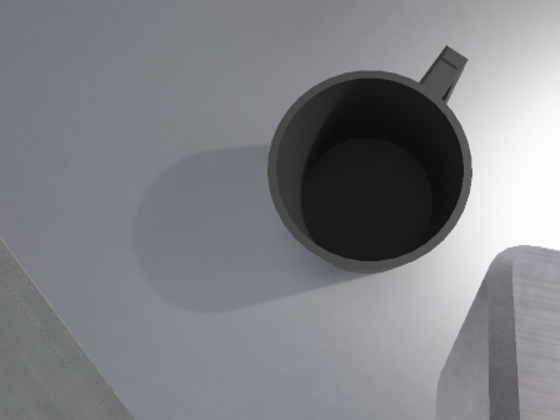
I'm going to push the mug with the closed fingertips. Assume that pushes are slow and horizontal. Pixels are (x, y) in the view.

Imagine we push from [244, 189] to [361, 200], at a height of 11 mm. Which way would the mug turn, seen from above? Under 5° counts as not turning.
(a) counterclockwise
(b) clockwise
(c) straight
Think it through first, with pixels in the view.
In the view, it goes mostly right.
The center of mass is at [374, 180]. Projected to the push's height, it's at [373, 190].
The push's line passes below the center of mass.
Pushing right, below the center of mass, turns it counterclockwise.
Answer: a
